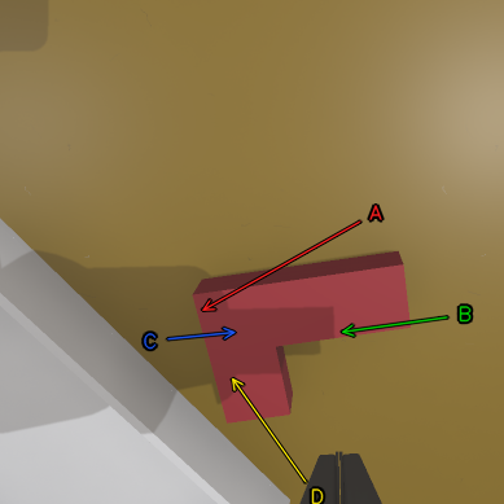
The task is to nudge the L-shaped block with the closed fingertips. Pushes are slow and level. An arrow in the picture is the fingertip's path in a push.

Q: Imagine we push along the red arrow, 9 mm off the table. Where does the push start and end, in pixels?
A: From (360, 221) to (203, 309)

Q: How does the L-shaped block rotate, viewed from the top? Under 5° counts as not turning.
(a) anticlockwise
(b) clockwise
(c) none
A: a
